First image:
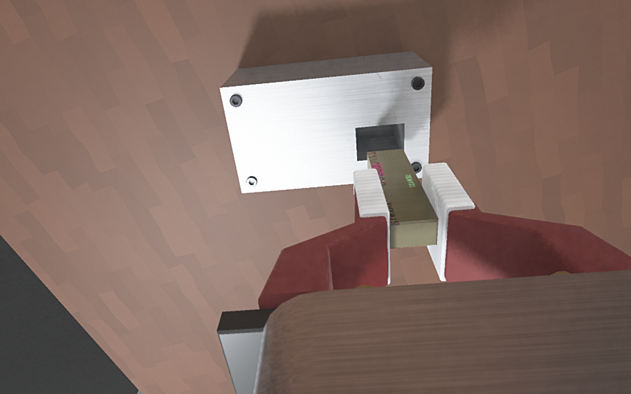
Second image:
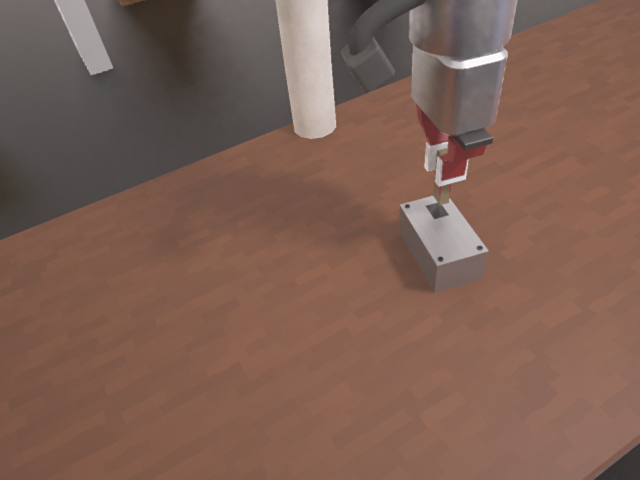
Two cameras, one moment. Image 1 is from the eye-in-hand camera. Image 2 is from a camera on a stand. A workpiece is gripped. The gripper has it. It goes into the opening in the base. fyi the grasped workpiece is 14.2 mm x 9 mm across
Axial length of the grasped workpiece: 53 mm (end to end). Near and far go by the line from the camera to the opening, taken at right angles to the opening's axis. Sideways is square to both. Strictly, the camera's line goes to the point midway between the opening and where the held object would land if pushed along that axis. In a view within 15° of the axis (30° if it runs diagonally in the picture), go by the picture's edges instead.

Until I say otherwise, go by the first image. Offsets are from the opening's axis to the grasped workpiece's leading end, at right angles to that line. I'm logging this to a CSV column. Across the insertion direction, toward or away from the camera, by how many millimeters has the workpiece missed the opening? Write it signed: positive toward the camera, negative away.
-2.8

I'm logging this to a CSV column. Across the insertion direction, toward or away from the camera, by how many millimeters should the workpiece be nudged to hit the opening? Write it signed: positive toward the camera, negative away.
2.8

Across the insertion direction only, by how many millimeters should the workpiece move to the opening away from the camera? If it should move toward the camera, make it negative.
-2.8 mm
